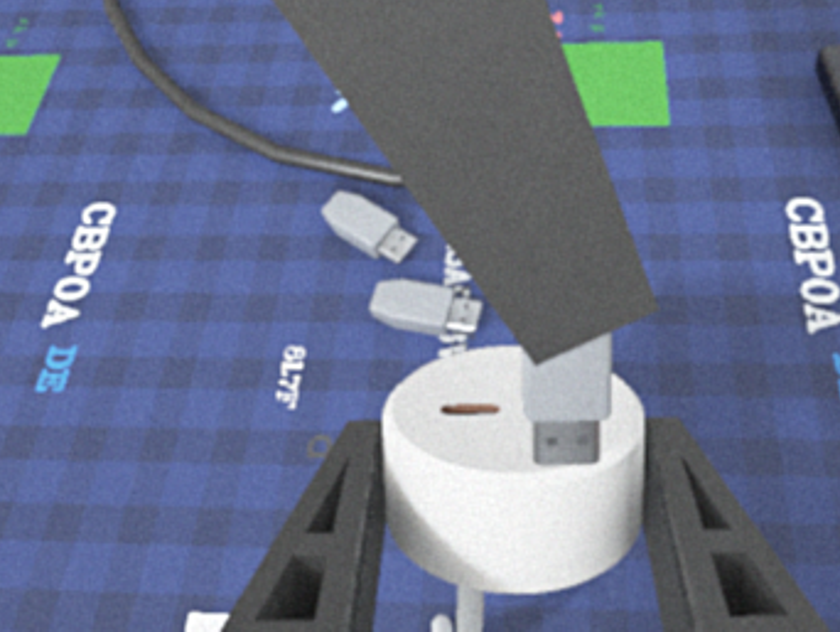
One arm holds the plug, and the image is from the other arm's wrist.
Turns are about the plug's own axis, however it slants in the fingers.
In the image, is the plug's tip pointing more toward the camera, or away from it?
away
